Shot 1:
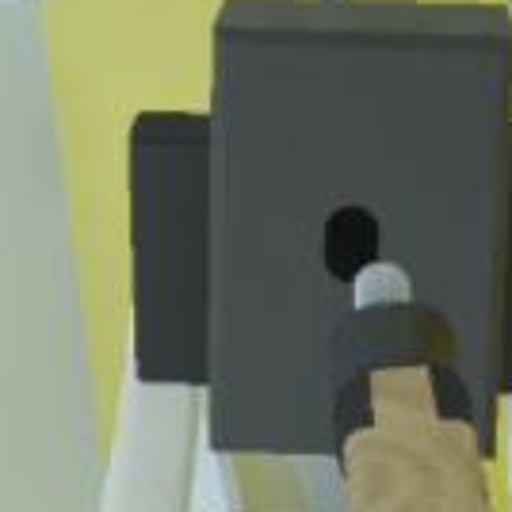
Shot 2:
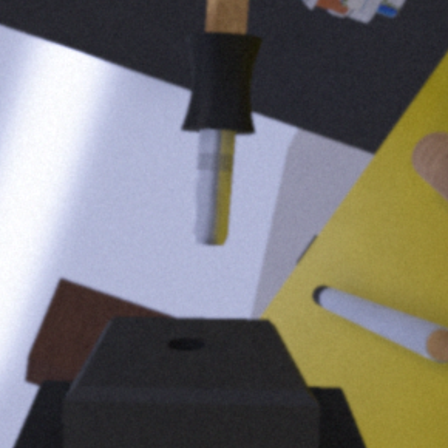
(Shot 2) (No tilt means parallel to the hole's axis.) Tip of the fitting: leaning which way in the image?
Left

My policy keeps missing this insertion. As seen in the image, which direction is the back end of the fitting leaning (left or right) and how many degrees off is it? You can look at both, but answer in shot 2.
Right, 3 degrees

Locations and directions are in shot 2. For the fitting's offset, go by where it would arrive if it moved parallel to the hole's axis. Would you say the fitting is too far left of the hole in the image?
No

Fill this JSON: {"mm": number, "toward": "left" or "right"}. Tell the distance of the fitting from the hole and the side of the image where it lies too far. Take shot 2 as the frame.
{"mm": 3.1, "toward": "right"}
